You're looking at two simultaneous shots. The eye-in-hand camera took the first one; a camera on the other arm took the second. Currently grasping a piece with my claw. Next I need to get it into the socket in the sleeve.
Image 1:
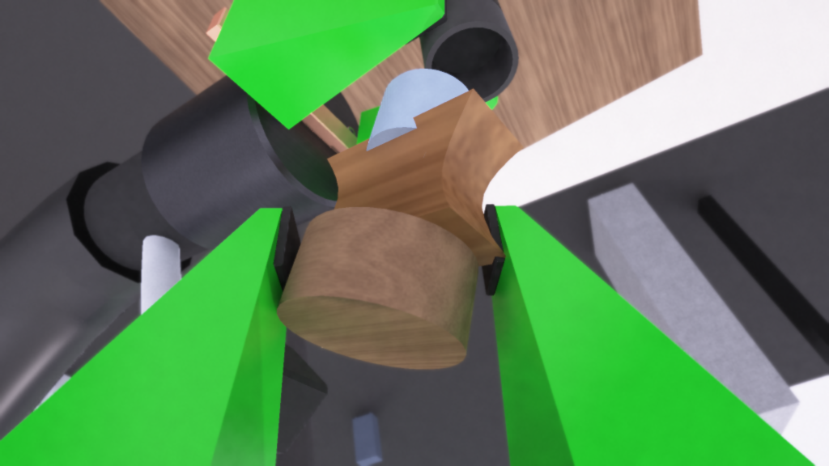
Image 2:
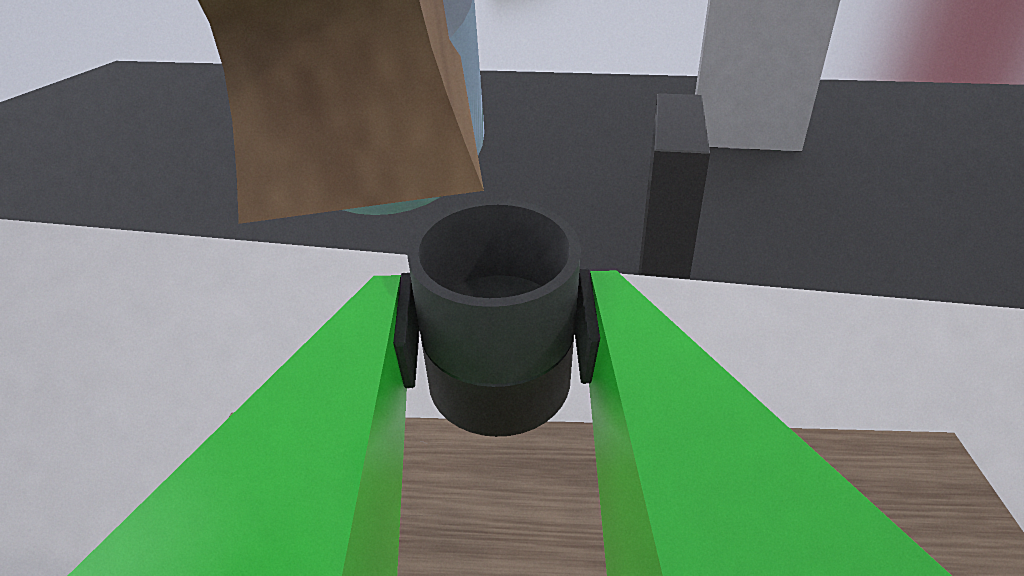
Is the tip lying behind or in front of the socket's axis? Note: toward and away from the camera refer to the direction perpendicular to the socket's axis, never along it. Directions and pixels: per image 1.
in front
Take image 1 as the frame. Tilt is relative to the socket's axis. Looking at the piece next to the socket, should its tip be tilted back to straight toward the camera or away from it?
Its tip should be tilted back away from the camera.
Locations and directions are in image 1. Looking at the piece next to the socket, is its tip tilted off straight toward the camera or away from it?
Its tip is tilted off toward the camera.
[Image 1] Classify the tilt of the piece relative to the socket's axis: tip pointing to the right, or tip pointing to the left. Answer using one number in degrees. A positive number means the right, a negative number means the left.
18
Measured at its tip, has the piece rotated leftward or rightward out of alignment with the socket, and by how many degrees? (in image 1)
Rightward, 18°
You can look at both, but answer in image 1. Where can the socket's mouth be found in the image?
(471, 66)
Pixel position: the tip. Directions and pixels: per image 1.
(430, 104)
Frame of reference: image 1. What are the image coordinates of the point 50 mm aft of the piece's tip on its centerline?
(387, 273)
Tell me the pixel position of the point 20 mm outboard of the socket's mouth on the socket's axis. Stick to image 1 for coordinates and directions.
(482, 105)
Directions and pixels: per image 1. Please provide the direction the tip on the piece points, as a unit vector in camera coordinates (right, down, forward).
[0.20, -0.84, 0.50]
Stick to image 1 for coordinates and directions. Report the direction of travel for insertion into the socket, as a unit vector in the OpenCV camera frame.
[-0.08, -0.76, 0.64]
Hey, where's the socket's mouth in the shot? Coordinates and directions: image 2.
(494, 247)
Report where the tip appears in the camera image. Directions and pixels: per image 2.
(387, 139)
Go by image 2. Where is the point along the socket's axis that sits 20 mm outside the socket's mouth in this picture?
(489, 136)
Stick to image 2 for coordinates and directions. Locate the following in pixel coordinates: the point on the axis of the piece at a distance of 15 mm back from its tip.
(358, 36)
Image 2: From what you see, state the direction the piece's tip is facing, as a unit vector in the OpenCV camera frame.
[0.02, 0.49, 0.87]
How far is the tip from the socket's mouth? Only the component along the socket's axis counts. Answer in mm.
25 mm
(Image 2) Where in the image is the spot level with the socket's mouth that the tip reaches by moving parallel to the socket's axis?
(412, 290)
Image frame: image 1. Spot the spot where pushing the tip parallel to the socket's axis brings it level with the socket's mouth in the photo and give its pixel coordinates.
(421, 53)
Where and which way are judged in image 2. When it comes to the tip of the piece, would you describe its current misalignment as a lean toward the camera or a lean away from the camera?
Away
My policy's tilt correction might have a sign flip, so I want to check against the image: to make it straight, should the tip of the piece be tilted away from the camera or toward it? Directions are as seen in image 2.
The tip should be tilted toward the camera.
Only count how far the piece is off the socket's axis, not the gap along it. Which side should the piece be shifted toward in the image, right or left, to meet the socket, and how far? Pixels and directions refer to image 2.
Right, 14 mm
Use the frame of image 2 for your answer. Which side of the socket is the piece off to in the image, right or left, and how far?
Left, 14 mm
